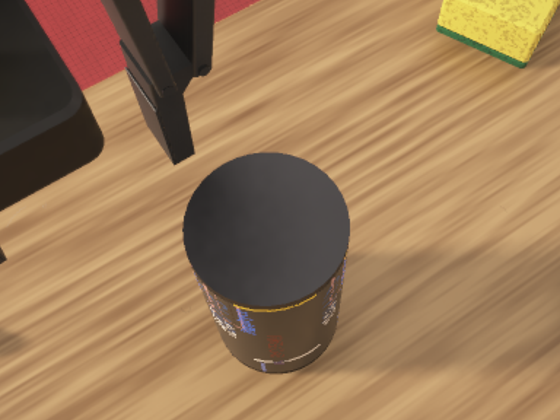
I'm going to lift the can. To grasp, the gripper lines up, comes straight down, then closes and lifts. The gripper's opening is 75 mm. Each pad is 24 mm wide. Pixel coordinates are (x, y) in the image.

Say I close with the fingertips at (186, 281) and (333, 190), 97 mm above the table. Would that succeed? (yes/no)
yes
